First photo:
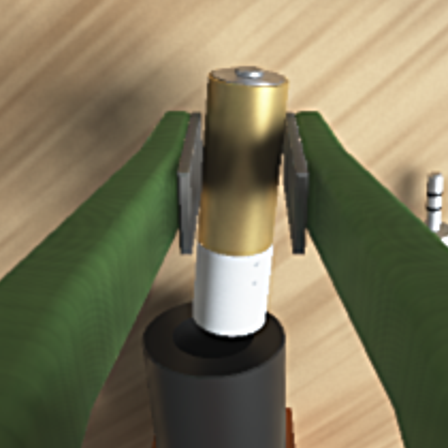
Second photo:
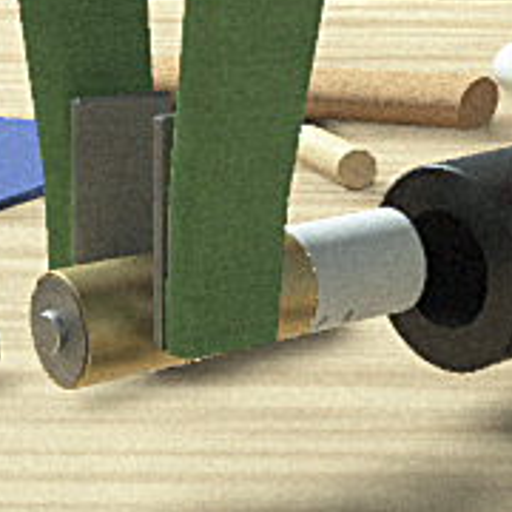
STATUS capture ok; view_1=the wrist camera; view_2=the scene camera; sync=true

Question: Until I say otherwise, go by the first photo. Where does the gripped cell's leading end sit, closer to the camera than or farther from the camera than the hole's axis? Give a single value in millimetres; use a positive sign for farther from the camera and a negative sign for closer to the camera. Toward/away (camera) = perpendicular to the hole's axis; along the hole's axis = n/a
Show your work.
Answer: The first photo: tip at [228, 316], hole at [213, 334]
The second photo: tip at [394, 259], hole at [443, 269]
Let g be the gap along the axis, d the offset away from the first photo's camera, and s the offset to the right in the first photo
s ≈ 3.3 mm
In the first photo it looks 3.6 mm out along the axis: 0.82 g + 0.58 d - 0.01 s = 3.6
In the second photo it looks -3.2 mm across the axis (down is positive): 0.95 d - 0.3 s = -3.2
Solving: g = 6.1 mm, d = -2.3 mm
Answer: -2.3
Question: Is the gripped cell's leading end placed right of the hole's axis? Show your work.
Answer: Tip at [228, 316], hole at [213, 334]
Gap along the axis ≈ 6.1 mm
Pushed straight in, it lands at [229, 340]
Its miss has a component of 16.0 px right
Scale that way ≈ 4.89 px/mm
Offset = 16.0 / 4.89 = 3.3 mm
Answer: yes
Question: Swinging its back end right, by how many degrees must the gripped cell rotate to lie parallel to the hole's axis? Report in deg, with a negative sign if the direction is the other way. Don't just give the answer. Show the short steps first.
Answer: Tip at [228, 316]
50 mm back along its center line: [248, 75]
If it were straight, that would be at [217, 74]
The difference has a component of 30.9 px right
At about 5.7 px/mm, that's 30.9 / 5.7 = 5.4 mm
Its back end leans asin(5.4 / 50) = 6° that way, so its tip points left
Answer: -6
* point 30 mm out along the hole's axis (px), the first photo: [205, 206]
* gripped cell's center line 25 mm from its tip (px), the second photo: [238, 292]
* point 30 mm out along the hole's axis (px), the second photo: [276, 317]
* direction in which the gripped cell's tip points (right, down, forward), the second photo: [0.69, -0.12, 0.71]
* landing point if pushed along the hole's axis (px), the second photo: [425, 250]
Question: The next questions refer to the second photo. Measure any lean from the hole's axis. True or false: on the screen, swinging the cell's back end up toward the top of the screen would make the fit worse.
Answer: True
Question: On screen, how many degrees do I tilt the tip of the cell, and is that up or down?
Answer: 2°, up
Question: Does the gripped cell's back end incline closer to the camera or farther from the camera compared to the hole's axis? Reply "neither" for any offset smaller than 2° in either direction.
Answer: farther
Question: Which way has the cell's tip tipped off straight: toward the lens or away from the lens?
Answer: Toward the lens, by 6°.
